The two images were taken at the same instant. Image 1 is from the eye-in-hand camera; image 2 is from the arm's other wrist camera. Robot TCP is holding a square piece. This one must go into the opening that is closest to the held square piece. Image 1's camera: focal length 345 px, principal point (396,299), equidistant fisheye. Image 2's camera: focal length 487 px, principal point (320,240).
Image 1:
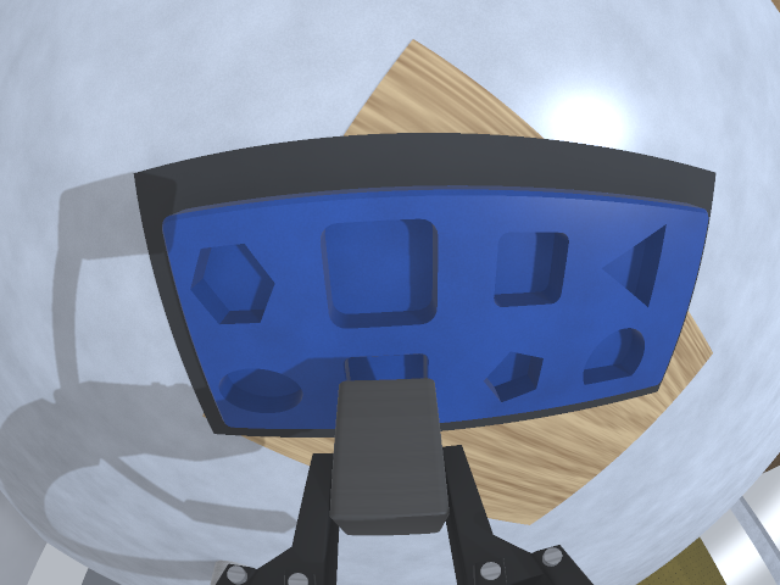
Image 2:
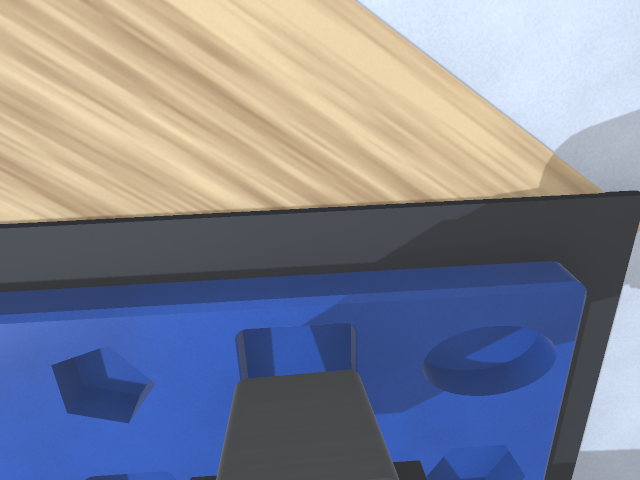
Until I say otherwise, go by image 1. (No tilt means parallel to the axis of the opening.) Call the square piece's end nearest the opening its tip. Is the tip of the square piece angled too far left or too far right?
Too far right

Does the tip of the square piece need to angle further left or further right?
Further left

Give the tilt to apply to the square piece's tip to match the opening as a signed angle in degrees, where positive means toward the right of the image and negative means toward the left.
-2°

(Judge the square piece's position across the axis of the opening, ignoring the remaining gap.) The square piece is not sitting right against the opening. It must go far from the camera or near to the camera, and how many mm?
Far from the camera, by 6 mm.

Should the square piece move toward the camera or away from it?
away

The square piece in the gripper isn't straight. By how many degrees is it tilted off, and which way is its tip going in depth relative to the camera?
16°, tip toward the camera

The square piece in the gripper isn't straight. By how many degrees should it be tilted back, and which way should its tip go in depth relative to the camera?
16°, tip away from the camera

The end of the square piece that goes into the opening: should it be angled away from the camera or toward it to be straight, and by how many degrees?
Away from the camera, 16°
